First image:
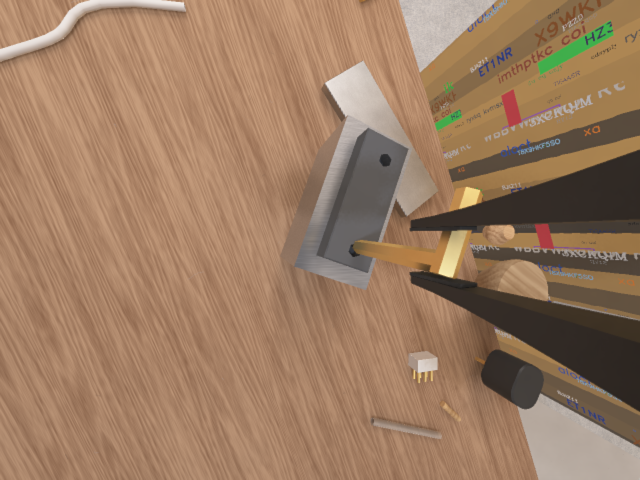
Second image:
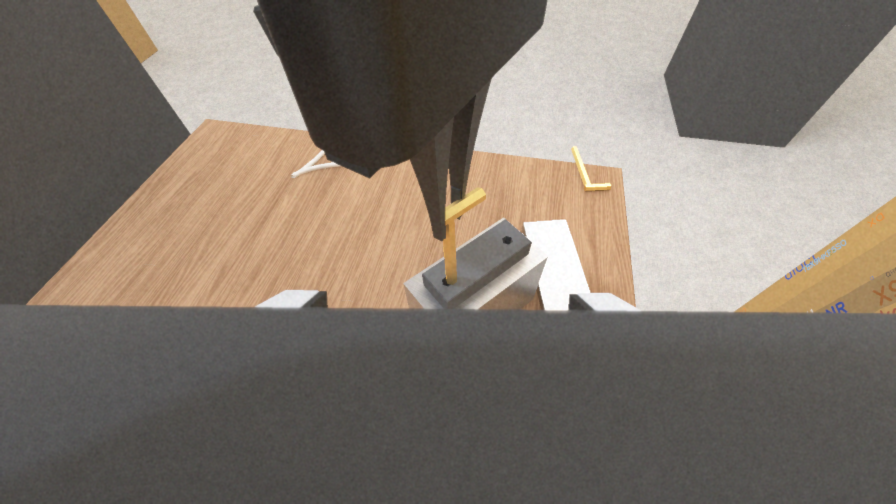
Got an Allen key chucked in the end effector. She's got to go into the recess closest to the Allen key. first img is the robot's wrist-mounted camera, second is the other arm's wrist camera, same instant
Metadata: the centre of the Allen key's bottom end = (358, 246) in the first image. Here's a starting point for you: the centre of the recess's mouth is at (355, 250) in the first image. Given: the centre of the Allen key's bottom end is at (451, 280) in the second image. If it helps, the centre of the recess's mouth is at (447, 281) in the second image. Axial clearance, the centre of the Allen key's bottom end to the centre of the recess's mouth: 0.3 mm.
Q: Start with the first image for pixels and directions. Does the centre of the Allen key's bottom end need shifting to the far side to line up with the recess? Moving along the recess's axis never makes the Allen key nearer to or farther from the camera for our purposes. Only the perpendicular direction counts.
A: No

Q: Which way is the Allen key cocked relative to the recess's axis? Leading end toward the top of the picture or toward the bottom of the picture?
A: Up

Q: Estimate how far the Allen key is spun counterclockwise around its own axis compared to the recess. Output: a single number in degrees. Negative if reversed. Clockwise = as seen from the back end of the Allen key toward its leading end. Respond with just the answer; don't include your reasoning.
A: 0.3

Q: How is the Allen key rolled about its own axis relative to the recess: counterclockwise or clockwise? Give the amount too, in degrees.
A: Counterclockwise, 0.3°

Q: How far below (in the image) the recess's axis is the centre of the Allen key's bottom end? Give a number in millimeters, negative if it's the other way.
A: -2.6

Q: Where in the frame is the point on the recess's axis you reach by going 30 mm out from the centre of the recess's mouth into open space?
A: (377, 253)

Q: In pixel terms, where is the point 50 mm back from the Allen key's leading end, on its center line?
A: (403, 255)

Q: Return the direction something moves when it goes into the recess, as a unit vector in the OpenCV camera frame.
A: [-0.28, -0.01, 0.96]

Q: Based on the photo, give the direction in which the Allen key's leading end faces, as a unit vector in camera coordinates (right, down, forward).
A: [-0.27, -0.03, 0.96]

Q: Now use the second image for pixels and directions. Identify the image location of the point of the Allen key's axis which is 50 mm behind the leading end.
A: (449, 241)

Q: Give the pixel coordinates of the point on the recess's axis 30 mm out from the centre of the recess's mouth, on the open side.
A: (446, 259)

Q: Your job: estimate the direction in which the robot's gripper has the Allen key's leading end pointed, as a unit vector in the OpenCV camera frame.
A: [0.04, 0.56, 0.82]

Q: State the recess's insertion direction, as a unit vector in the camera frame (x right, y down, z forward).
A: [0.02, 0.58, 0.82]

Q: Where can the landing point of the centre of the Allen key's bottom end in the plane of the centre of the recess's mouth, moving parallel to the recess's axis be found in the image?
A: (451, 280)

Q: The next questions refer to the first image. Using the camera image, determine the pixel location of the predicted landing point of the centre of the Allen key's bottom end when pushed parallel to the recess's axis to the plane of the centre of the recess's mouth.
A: (358, 246)

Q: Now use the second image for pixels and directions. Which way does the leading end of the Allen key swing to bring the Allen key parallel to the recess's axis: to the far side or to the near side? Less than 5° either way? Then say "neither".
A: neither

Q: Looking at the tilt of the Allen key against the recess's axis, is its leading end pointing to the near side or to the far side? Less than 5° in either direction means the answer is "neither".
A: neither
